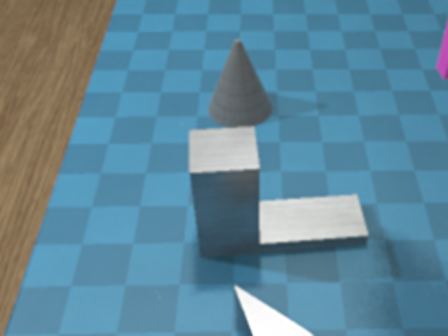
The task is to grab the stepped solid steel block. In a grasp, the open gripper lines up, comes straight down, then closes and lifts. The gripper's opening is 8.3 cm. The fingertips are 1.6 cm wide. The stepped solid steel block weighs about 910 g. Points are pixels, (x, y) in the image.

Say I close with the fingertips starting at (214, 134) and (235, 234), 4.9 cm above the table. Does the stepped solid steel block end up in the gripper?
Yes.
